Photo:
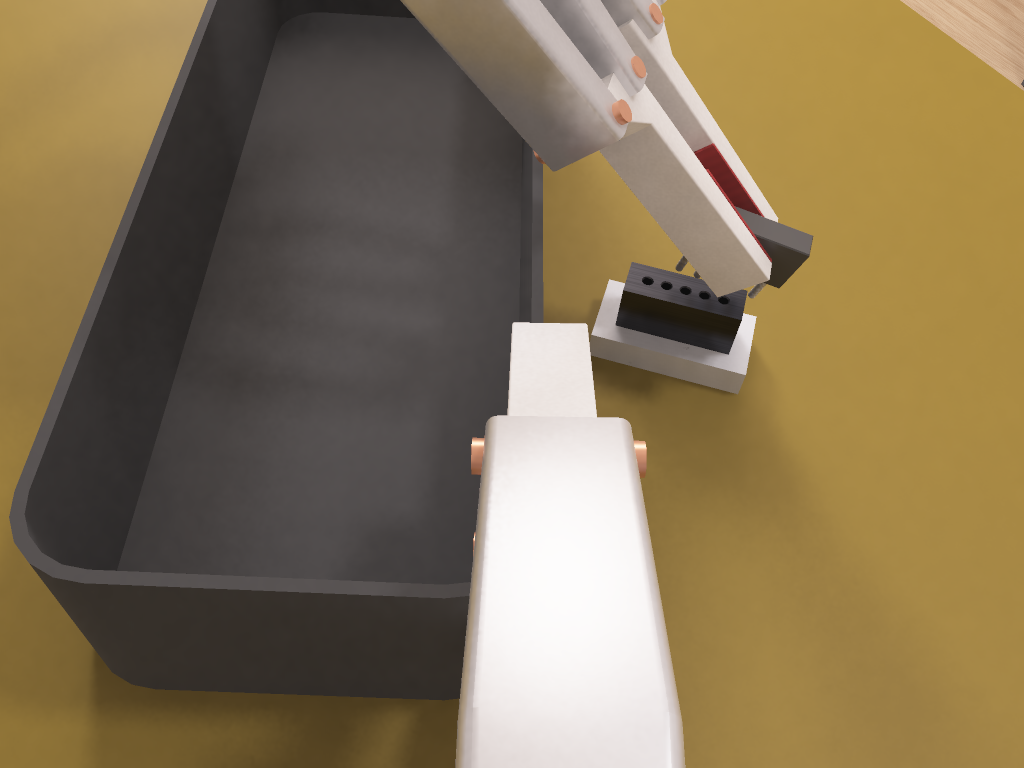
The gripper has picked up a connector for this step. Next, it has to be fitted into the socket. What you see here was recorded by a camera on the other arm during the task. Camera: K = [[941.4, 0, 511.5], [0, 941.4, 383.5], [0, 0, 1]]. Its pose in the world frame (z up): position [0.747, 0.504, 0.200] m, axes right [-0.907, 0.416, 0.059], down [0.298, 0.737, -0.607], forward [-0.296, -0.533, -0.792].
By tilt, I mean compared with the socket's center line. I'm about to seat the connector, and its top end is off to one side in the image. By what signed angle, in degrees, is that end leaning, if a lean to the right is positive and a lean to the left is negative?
12°
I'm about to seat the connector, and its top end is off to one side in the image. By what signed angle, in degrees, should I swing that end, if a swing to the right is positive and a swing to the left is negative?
-12°
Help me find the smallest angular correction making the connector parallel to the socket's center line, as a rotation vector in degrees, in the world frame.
[16, 1, 0]
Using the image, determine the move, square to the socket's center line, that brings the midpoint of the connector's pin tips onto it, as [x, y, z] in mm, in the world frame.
[6.6, -2.7, 0.0]
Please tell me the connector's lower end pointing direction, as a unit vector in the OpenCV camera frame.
[-0.19, 0.38, 0.90]
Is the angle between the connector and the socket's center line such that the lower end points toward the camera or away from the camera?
away
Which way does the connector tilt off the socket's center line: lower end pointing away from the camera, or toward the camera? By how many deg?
away, 11°
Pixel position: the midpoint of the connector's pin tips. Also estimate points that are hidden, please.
[715, 281]
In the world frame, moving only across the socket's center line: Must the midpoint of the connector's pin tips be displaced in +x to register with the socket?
yes
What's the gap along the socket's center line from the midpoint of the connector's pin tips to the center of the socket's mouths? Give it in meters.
0.0034 m
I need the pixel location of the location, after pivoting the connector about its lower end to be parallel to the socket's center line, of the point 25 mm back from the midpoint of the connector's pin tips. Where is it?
[739, 209]
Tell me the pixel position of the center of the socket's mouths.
[685, 290]
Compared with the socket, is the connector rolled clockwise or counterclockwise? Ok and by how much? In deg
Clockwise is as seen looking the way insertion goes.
counterclockwise, 1°
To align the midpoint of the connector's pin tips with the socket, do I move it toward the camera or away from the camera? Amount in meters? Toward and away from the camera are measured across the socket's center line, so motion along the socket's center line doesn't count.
toward, 0.0026 m
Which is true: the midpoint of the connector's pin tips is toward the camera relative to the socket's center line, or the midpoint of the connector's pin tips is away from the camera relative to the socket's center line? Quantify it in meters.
away, 0.0026 m
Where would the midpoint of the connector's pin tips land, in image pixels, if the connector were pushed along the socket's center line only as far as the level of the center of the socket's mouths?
[712, 290]
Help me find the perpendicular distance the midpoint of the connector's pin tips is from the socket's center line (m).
0.0071 m
